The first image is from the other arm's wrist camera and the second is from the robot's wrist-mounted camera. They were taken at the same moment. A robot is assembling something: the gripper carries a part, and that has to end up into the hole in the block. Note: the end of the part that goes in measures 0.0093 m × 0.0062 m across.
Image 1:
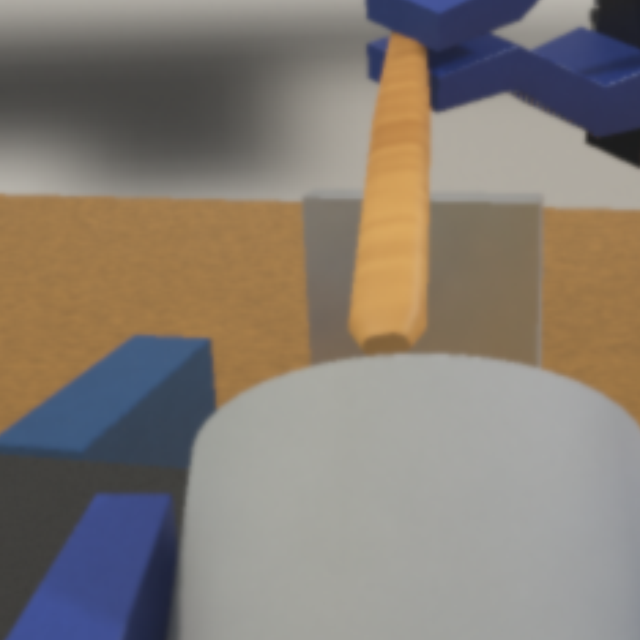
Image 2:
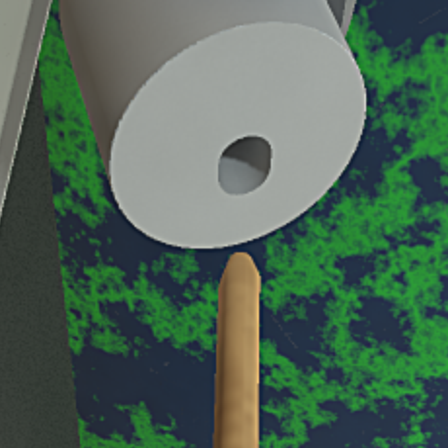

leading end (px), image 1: (385, 346)
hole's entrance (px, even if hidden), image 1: (387, 467)
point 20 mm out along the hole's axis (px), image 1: (390, 305)
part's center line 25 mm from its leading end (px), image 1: (394, 228)
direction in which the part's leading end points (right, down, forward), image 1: [-0.02, 0.58, -0.81]
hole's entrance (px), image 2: (244, 166)
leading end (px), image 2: (239, 263)
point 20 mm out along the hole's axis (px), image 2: (280, 256)
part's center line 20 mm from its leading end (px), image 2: (237, 365)
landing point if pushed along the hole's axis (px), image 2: (207, 178)
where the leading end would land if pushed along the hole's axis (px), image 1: (382, 496)
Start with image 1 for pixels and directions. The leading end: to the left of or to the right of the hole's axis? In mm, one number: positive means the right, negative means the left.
-0.5
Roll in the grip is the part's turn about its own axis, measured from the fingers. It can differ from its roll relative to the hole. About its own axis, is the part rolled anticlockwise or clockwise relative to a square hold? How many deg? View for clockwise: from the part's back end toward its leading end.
13° clockwise
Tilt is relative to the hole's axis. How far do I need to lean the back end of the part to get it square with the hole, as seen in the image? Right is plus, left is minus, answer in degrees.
-2°
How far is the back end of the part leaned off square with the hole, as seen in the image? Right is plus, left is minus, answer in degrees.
2°
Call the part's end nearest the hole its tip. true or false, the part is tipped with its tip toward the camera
true
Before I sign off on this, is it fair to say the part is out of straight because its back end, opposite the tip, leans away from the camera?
Yes
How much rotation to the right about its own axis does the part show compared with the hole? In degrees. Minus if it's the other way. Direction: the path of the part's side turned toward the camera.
-13
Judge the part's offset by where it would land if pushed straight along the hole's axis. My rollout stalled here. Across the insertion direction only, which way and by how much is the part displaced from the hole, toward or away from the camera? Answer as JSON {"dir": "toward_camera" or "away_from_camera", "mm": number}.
{"dir": "away_from_camera", "mm": 6.9}
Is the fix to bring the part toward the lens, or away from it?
Toward the lens, 6.9 mm.
